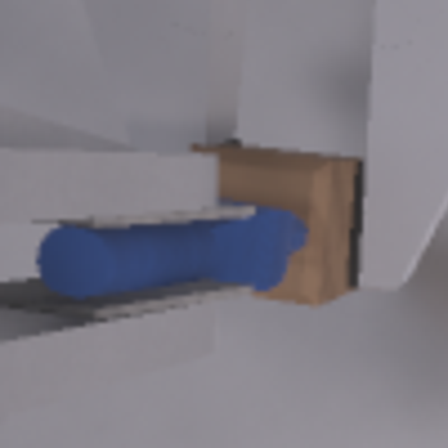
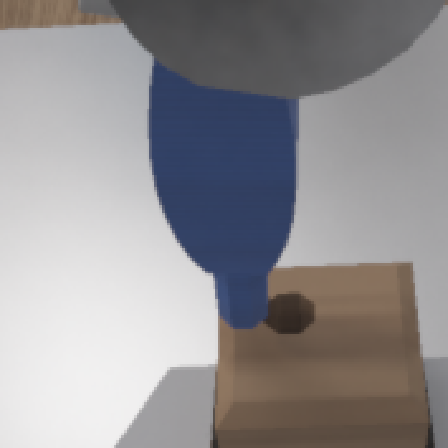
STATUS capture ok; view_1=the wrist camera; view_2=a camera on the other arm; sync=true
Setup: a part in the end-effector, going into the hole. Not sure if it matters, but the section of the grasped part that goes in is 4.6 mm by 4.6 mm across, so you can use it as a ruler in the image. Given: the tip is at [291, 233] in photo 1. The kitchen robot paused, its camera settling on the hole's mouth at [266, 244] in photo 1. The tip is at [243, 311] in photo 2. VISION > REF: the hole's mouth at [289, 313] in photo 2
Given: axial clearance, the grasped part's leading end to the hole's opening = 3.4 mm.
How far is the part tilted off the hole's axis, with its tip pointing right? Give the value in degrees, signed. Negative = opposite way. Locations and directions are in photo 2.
-2
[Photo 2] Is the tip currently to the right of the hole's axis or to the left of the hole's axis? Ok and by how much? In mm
4.2 mm left
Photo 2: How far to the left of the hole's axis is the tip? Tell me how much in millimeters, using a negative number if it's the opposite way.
4.2
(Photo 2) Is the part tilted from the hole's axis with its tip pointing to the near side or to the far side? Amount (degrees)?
1 degree to the far side
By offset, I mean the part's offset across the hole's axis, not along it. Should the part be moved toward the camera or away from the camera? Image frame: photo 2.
away from the camera
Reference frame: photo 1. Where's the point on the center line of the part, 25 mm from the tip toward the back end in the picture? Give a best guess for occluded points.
[218, 242]
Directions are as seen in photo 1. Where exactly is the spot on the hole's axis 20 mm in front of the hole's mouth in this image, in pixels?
[214, 256]
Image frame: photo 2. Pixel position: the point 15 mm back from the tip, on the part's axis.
[233, 198]
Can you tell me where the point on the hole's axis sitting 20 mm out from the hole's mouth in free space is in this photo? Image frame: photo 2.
[277, 160]
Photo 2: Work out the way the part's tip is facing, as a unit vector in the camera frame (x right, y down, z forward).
[-0.01, 0.52, 0.86]
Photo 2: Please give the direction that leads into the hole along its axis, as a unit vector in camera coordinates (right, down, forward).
[0.02, 0.53, 0.85]
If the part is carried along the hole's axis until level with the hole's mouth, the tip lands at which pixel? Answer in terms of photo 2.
[246, 332]
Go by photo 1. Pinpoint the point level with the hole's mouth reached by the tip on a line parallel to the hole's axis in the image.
[298, 232]
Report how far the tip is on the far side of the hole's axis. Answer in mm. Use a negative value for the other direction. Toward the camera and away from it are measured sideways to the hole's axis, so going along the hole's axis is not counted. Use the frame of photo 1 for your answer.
-4.6
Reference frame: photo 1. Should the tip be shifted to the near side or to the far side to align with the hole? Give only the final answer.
far side
